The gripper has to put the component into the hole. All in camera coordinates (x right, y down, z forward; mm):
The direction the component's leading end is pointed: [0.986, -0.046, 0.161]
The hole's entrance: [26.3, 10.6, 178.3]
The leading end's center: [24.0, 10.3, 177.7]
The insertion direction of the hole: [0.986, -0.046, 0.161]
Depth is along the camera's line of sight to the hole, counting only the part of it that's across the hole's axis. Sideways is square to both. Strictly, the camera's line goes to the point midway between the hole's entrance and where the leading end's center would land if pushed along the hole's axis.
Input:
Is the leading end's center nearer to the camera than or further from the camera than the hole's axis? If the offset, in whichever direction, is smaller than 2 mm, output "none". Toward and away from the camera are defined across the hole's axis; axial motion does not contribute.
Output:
none

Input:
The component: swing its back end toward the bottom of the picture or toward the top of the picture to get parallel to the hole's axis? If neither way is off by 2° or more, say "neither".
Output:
neither

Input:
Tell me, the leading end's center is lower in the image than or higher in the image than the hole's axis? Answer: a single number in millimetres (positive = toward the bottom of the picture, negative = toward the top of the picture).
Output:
-0.4
